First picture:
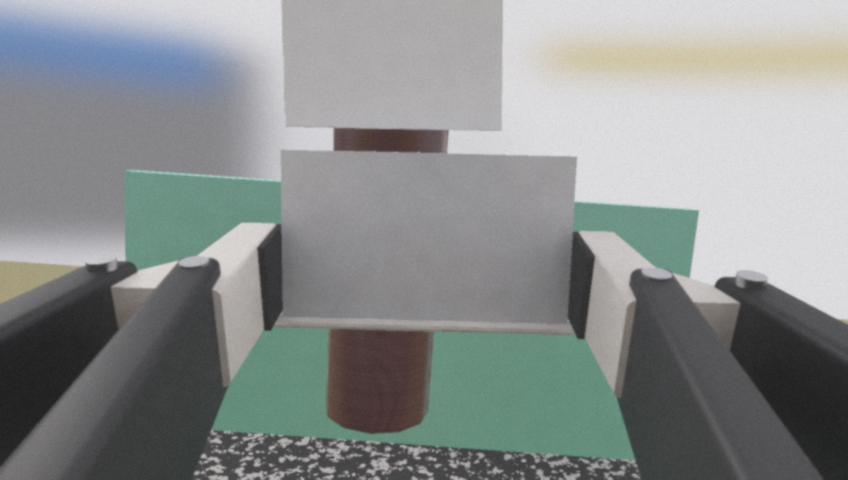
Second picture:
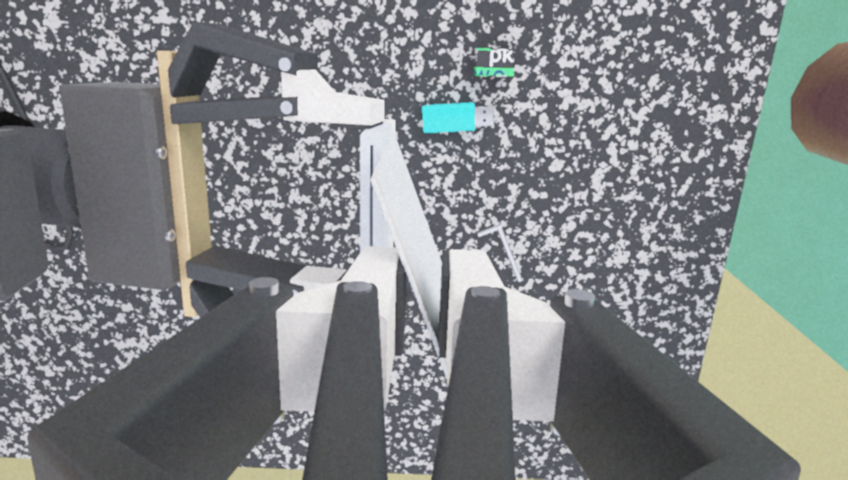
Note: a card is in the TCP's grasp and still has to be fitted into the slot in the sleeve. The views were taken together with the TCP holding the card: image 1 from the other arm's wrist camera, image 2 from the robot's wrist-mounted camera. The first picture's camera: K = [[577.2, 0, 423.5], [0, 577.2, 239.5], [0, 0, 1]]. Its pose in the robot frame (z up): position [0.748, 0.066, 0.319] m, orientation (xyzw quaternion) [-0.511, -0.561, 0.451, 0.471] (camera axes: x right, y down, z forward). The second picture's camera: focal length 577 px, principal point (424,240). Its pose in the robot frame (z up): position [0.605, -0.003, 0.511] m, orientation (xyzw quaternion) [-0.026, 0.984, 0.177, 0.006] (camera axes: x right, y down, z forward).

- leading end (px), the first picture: (400,129)
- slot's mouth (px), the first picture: (428,152)
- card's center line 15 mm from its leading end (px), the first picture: (399,64)
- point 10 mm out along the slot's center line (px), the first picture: (429,104)
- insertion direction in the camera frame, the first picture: [-0.02, 0.99, 0.15]
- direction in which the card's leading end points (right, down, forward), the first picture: [0.01, 0.99, 0.12]
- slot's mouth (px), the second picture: (371,222)
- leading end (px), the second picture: (420,208)
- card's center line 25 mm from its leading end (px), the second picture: (420,227)
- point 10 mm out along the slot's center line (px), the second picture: (368,230)
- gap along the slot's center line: 5.5 mm
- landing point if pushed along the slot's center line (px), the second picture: (420,204)
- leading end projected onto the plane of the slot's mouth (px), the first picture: (400,152)
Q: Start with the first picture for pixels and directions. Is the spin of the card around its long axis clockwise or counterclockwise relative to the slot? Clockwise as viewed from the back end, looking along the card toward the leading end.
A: counterclockwise
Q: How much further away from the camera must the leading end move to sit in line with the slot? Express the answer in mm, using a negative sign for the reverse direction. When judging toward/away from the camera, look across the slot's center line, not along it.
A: -17.5
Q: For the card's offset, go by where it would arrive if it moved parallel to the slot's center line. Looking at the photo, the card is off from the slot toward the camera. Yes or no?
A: No
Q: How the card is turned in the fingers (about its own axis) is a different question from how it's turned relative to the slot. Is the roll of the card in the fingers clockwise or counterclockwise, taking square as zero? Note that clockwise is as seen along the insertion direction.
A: counterclockwise
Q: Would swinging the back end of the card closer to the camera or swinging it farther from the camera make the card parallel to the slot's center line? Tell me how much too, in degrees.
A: 2 degrees closer
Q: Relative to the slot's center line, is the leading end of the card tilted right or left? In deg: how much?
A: 2 degrees right
